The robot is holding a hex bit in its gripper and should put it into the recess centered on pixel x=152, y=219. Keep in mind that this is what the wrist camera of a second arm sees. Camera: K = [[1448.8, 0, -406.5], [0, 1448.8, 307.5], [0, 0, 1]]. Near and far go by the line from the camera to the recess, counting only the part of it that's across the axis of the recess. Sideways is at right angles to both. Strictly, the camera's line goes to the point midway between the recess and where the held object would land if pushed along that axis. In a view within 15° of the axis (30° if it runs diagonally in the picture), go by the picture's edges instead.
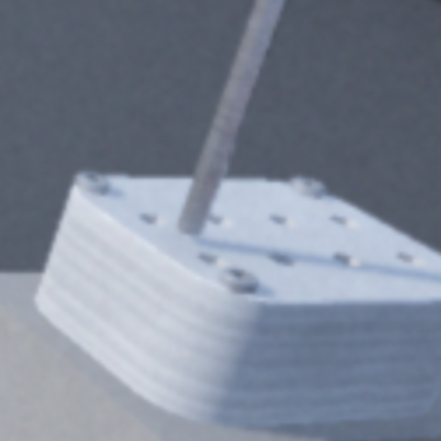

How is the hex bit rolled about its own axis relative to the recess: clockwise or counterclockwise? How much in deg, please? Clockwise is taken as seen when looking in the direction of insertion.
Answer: Hard to tell from this view: somewhere between 41 degrees clockwise and 15 degrees counterclockwise. A closer look or another angle would help.
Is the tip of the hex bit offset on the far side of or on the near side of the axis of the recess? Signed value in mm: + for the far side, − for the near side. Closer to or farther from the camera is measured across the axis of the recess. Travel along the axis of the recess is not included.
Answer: -5.0
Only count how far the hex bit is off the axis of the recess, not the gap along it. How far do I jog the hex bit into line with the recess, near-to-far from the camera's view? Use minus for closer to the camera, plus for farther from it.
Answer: +5.0 mm
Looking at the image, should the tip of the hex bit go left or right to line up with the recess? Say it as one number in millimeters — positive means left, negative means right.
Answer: +6.0
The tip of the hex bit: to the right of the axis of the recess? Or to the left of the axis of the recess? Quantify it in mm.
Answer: 6.0 mm right
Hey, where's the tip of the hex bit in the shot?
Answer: (188, 232)
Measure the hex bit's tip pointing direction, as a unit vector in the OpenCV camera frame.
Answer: [-0.15, 0.89, 0.43]
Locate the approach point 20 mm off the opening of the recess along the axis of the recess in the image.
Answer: (193, 105)
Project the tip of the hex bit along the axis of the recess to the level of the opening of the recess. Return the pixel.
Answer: (185, 240)
